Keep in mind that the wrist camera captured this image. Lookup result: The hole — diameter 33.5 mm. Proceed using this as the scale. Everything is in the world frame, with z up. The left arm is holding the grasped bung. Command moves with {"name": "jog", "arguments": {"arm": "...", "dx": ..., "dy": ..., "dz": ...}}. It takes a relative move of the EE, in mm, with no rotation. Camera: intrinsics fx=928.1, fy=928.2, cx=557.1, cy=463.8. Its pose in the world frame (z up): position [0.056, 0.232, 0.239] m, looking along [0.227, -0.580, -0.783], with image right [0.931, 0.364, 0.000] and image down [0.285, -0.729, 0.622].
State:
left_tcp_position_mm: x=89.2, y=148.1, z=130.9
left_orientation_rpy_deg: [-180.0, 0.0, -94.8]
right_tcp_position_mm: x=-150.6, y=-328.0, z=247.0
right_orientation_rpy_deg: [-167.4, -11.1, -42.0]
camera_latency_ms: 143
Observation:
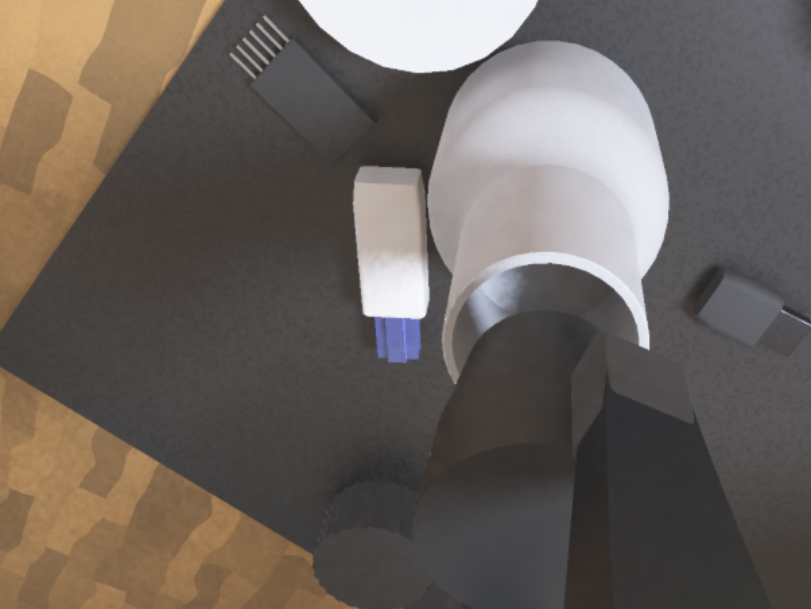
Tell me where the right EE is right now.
x=-150.6, y=-328.0, z=247.0
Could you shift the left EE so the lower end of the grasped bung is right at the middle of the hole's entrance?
{"name": "jog", "arguments": {"arm": "left", "dx": 0.1, "dy": 0.0, "dz": -9.6}}
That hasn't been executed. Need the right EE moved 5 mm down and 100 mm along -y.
{"name": "jog", "arguments": {"arm": "right", "dx": 0.0, "dy": -100.0, "dz": -5.0}}
